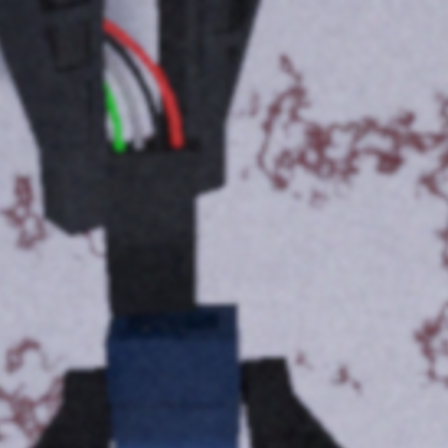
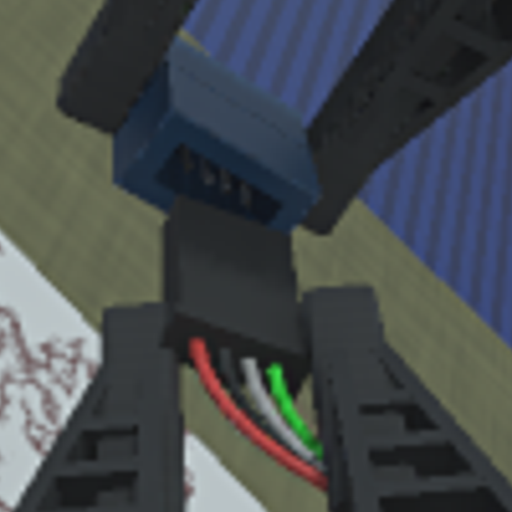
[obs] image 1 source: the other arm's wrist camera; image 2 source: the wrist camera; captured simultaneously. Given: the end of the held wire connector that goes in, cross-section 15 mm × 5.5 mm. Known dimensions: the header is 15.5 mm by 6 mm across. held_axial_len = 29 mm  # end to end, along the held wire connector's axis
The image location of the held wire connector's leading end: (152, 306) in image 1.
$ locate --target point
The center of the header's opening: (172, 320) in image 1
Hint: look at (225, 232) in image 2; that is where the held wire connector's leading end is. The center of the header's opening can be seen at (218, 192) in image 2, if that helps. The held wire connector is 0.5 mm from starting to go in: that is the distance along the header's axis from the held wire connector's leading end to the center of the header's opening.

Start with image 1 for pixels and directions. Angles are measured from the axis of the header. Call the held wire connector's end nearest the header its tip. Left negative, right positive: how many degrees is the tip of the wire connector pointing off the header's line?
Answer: -3°

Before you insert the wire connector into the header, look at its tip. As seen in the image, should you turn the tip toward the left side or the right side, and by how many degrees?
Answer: The right side, 3 degrees

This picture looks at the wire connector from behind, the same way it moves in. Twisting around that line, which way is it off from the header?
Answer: Counterclockwise.

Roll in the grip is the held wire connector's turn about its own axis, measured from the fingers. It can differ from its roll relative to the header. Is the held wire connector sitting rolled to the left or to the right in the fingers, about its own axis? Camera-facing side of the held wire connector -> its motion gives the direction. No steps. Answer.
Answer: Left

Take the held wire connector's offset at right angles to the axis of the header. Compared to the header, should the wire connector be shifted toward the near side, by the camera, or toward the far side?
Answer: Toward the near side, 4 mm.
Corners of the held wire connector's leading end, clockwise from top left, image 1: (106, 302), (193, 295), (198, 311), (109, 318)
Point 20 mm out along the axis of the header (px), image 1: (165, 211)
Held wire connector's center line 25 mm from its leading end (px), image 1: (148, 169)
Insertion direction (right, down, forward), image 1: [0.04, 0.83, 0.56]
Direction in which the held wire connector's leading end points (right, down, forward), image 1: [0.00, 0.82, 0.57]
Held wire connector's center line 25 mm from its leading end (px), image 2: (234, 339)
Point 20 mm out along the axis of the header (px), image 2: (231, 278)
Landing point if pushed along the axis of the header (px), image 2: (225, 230)
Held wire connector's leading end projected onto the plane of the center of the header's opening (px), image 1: (152, 309)
